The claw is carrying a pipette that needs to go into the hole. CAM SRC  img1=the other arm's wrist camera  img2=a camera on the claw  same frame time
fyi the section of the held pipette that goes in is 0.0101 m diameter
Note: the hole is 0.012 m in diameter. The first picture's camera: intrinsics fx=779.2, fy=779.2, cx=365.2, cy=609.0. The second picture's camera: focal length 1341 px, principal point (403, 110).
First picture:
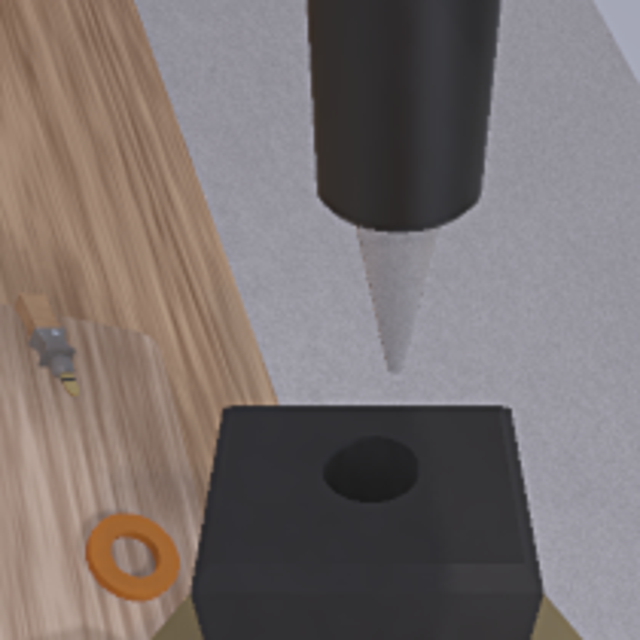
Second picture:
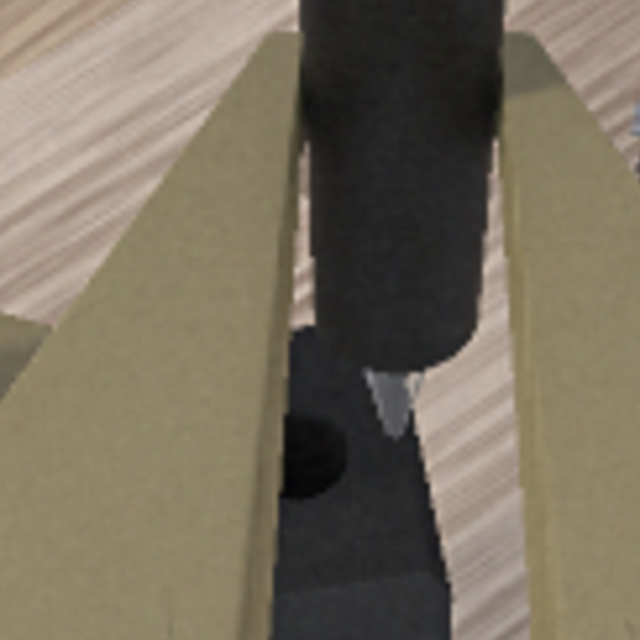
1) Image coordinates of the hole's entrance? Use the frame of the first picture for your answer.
(370, 468)
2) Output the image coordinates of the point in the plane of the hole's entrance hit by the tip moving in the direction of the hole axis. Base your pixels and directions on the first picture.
(393, 411)
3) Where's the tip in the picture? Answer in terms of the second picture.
(394, 429)
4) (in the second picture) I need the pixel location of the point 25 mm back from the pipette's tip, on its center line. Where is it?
(397, 281)
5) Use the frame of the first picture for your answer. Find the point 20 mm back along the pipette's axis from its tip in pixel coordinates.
(398, 200)
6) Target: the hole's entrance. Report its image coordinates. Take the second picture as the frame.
(298, 453)
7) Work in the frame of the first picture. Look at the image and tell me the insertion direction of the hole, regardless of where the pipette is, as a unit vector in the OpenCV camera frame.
[0.00, 0.61, 0.79]
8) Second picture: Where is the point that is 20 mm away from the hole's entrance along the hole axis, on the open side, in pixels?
(288, 347)
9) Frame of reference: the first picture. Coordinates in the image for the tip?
(394, 368)
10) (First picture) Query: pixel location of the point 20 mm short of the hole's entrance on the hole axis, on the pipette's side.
(371, 318)
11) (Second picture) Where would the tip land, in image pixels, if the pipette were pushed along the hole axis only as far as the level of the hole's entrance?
(394, 462)
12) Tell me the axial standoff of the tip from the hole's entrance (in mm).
7
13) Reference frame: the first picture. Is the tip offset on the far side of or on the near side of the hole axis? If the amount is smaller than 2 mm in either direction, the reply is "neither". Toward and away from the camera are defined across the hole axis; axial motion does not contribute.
far side
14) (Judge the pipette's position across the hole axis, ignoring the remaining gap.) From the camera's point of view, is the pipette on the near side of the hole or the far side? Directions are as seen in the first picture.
The far side.
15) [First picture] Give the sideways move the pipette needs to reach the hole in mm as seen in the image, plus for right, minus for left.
-3 mm
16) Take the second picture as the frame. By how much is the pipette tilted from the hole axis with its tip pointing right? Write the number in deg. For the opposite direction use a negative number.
-1
